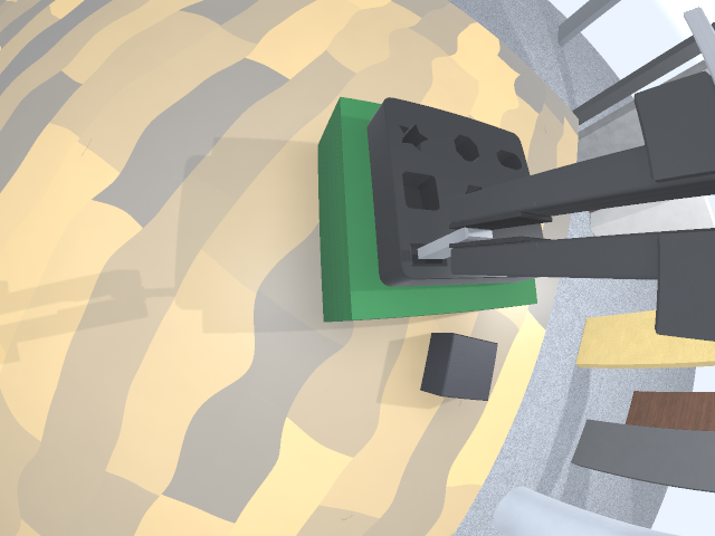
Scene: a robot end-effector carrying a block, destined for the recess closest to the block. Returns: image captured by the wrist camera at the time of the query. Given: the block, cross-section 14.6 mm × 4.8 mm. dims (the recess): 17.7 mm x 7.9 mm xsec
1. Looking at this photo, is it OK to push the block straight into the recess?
Yes. It's lined up and straight, so guide it straight in.
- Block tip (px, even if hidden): (429,254)
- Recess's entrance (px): (429,255)
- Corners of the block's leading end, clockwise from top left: (418,251), (440,251), (440,257), (418,257)
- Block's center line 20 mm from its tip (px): (453,244)
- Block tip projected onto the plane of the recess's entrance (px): (428,255)
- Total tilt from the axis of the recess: 0°
